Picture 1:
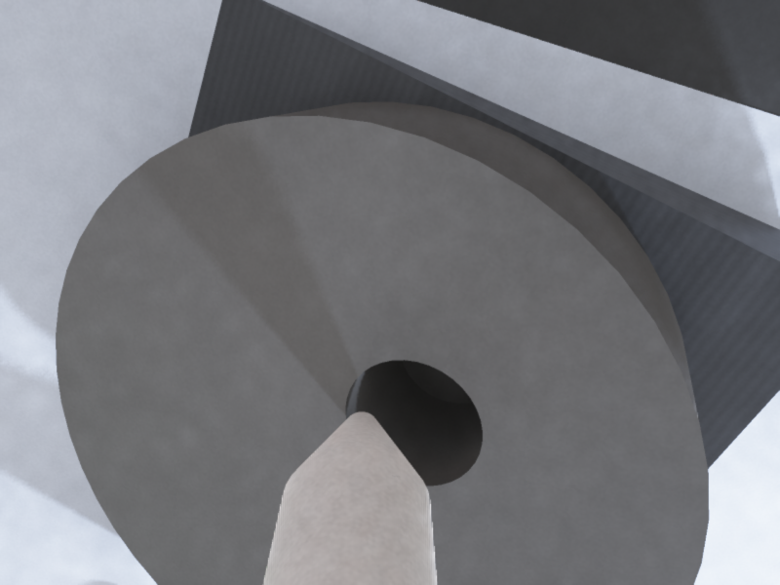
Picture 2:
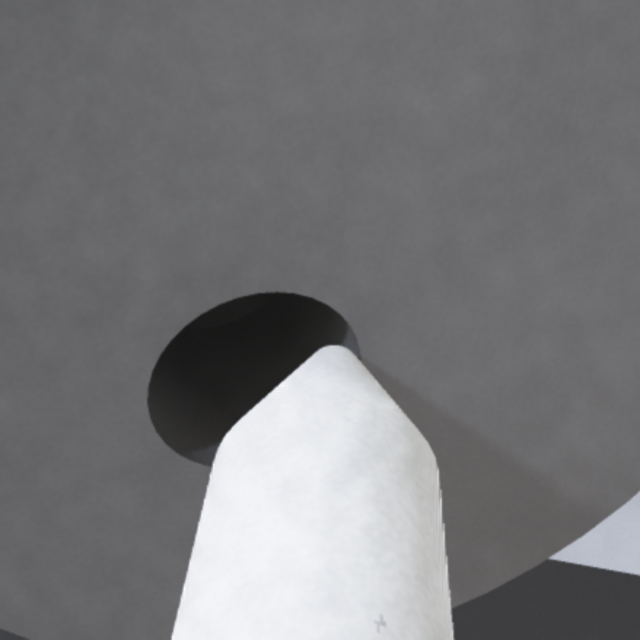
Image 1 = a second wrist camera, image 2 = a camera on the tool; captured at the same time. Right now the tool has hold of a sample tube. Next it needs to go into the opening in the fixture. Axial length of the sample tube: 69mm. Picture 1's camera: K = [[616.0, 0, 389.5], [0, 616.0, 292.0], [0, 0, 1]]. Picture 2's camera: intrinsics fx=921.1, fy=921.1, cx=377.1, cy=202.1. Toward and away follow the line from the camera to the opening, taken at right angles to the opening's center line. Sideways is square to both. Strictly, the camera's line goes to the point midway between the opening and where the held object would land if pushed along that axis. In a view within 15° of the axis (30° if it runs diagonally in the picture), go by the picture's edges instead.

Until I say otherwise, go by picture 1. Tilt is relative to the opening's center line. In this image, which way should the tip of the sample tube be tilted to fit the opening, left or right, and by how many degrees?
Right, 19 degrees
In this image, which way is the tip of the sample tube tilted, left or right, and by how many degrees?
Left, 19 degrees
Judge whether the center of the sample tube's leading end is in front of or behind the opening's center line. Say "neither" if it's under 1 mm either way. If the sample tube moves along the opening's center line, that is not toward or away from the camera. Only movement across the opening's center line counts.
Behind
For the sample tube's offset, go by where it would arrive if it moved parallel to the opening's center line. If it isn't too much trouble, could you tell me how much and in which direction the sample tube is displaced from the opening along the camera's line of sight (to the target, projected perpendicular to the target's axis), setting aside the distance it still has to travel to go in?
5.4 mm away from the camera
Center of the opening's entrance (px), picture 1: [411, 425]
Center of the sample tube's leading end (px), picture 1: [361, 424]
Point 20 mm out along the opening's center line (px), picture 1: [371, 494]
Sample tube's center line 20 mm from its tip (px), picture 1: [356, 504]
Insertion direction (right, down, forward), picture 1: [0.34, -0.34, 0.88]
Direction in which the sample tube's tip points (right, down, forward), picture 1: [0.00, -0.42, 0.91]
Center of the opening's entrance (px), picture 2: [258, 384]
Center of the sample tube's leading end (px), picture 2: [334, 365]
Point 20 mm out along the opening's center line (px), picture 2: [303, 505]
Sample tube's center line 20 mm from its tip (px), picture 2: [326, 480]
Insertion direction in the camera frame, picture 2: [-0.34, -0.45, 0.82]
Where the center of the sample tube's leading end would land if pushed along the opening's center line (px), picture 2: [331, 359]
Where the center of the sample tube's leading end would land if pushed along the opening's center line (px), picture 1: [364, 421]
